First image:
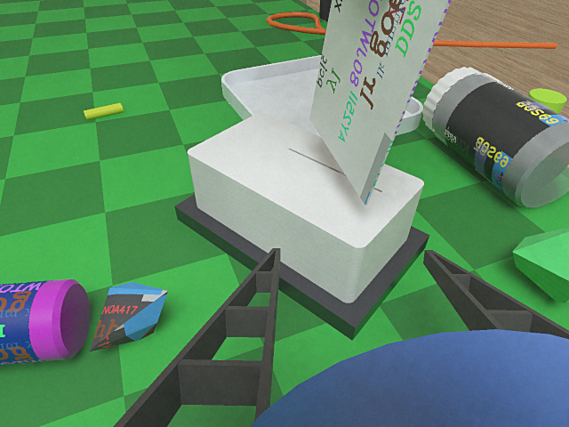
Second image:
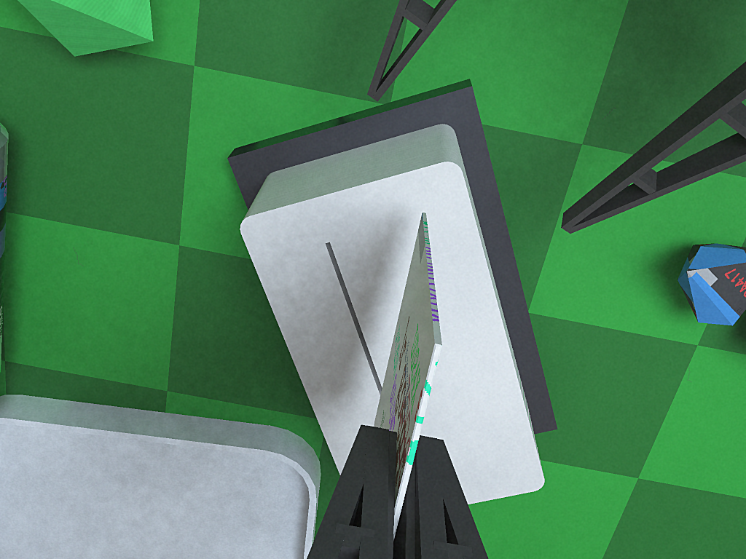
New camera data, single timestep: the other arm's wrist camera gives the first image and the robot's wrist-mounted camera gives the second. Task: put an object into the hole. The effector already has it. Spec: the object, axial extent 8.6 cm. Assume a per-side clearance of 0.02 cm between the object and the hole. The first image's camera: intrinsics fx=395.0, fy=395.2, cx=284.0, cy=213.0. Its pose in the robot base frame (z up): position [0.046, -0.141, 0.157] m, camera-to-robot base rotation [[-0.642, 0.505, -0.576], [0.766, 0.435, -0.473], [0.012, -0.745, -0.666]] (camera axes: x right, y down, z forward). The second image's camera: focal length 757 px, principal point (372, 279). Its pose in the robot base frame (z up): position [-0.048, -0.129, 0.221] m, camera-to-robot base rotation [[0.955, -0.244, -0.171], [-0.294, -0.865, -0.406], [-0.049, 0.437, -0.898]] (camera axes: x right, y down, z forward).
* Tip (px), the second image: (399, 321)
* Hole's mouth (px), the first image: (332, 168)
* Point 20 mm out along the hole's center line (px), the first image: (336, 132)
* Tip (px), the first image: (335, 158)
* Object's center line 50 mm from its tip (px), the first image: (367, 44)
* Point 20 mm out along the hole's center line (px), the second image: (354, 373)
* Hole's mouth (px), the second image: (359, 332)
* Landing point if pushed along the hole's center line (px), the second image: (400, 288)
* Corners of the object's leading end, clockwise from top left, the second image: (420, 217), (424, 218), (379, 417), (375, 416)
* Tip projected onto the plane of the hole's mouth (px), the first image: (331, 190)
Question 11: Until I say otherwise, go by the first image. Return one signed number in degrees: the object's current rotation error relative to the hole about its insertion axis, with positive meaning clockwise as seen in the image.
28.3
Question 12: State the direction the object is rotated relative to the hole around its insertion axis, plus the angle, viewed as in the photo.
clockwise, 28.3°
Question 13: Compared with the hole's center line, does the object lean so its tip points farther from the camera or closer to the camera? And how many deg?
Farther, 7.8°
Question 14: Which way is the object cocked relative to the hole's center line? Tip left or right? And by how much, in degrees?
Left, 6.7°
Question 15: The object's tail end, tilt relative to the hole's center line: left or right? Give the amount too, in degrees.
Right, 6.7°
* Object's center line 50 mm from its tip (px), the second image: (395, 413)
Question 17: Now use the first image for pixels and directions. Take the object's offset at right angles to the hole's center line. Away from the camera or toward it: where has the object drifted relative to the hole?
Toward it
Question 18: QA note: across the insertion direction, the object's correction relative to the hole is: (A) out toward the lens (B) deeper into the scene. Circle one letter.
B
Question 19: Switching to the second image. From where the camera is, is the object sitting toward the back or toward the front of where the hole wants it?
front
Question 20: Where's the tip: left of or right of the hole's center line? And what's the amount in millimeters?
Right, 9.7 mm
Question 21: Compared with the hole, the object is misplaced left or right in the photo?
Right
